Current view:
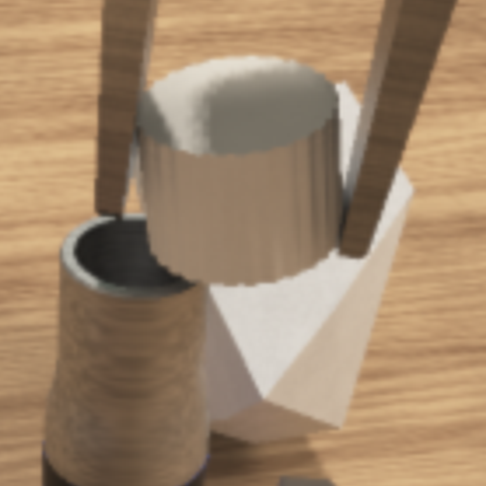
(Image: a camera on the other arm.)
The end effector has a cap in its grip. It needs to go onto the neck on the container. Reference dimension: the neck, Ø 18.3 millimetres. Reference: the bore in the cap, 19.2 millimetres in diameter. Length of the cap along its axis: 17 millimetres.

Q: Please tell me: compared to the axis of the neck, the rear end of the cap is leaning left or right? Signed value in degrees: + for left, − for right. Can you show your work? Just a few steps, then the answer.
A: Lower end at [245, 232]
10 mm back along its center line: [240, 157]
If it were straight, that would be at [253, 157]
The difference has a component of 13.2 px left
At about 8.83 px/mm, that's 13.2 / 8.83 = 1.5 mm
Its rear end leans asin(1.5 / 10) = 9° that way, so its lower end points right
Final answer: 9
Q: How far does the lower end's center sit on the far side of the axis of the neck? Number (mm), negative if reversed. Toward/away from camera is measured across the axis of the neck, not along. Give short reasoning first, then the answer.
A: Lower end at [245, 232], neck at [136, 252]
Gap along the axis ≈ 4.5 mm
Pushed straight on, it lands at [242, 264]
Its miss has a component of 4.2 px toward the camera
Scale that way ≈ 4.7 px/mm
Offset = 4.2 / 4.7 = 0.9 mm
Final answer: -0.9
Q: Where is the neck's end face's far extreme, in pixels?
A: [141, 211]
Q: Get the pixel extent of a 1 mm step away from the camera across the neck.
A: 4.7
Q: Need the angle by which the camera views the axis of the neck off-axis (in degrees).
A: 56
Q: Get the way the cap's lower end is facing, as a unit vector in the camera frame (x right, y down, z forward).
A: [0.11, 0.77, 0.63]
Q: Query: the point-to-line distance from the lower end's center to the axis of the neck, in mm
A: 12.7
